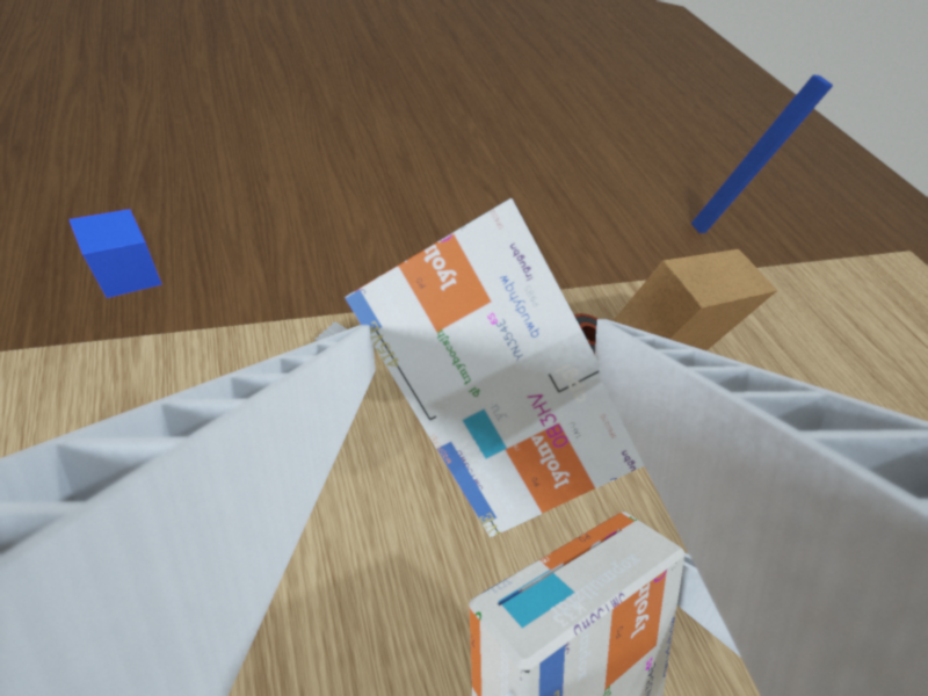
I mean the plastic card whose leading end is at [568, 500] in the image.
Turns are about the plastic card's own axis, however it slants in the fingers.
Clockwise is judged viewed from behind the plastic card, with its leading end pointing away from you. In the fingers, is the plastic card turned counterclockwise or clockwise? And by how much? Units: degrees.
2° clockwise
